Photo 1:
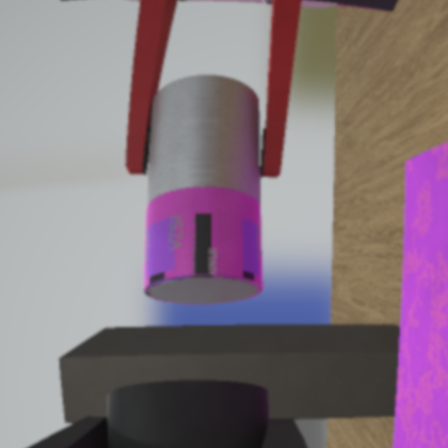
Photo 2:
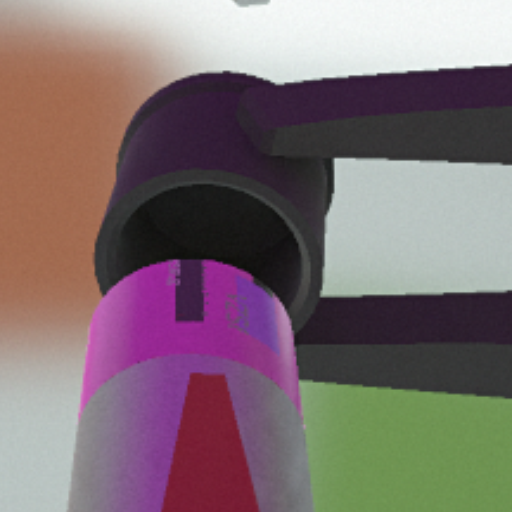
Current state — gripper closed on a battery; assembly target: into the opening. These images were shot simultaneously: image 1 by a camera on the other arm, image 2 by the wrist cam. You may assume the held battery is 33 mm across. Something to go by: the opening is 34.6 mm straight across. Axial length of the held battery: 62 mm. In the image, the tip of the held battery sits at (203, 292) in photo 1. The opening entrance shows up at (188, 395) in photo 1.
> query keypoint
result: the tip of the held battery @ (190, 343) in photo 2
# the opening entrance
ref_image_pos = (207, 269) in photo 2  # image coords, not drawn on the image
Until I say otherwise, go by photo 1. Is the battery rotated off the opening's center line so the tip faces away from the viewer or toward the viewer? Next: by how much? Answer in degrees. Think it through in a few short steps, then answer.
Tip at (203, 292)
50 mm back along its center line: (205, 133)
If it were straight, that would be at (205, 143)
The difference has a component of 10.7 px toward the viewer
At about 1.9 px/mm, that's 10.7 / 1.9 = 5.6 mm
Its rear end leans asin(5.6 / 50) = 6° that way, so its tip points away from the viewer
Answer: away, 6 deg

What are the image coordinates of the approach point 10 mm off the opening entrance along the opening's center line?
(187, 358)

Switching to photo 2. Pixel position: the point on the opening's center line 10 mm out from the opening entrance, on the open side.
(201, 301)

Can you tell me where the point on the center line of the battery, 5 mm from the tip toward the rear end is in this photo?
(190, 362)

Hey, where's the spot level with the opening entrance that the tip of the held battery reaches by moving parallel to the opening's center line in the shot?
(208, 249)

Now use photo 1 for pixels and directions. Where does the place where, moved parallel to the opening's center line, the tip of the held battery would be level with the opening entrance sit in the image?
(205, 394)

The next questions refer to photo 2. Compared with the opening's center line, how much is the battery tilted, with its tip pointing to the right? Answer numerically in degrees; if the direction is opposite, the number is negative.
-6
